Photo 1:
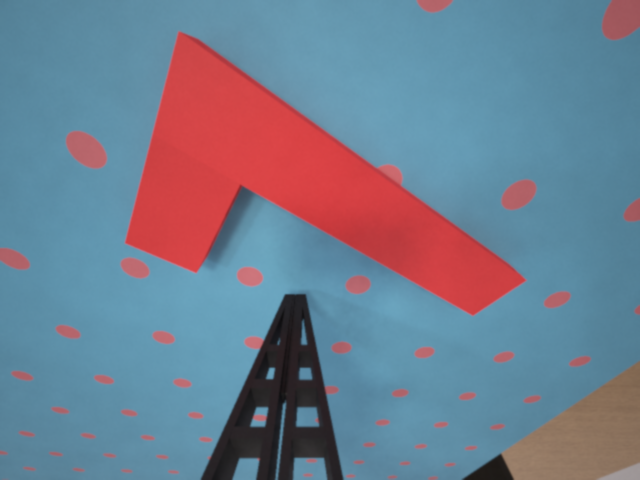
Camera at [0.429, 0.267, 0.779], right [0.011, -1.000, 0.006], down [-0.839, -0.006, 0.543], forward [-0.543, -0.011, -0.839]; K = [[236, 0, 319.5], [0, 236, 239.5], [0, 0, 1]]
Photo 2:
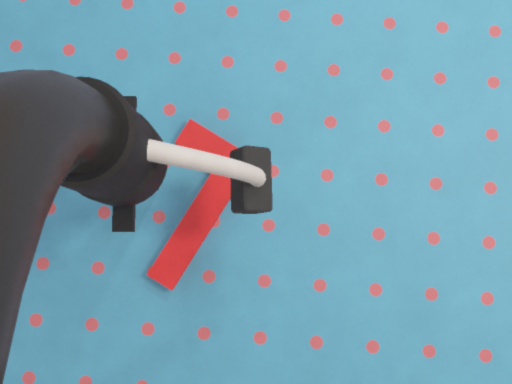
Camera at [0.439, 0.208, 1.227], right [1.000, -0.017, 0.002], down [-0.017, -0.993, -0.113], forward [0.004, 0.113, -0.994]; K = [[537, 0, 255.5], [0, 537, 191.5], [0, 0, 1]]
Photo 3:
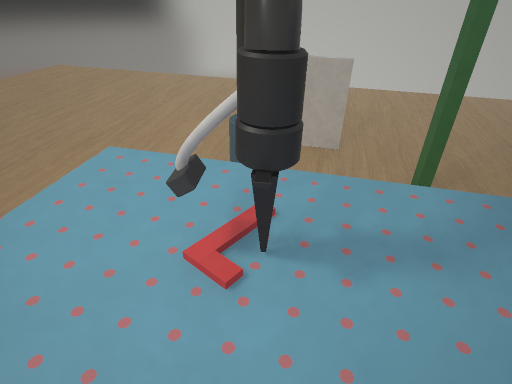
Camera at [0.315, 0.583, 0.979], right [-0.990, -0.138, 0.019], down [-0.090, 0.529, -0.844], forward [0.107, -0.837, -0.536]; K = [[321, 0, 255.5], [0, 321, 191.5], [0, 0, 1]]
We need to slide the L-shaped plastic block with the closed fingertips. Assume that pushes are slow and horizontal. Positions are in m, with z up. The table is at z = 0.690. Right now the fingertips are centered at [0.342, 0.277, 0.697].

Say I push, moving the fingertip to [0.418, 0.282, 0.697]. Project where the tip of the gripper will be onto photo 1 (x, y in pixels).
[269, 129]

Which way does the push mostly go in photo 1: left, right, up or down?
up

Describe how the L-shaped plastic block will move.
It slides, and turns clockwise by about 15° (seen from above).
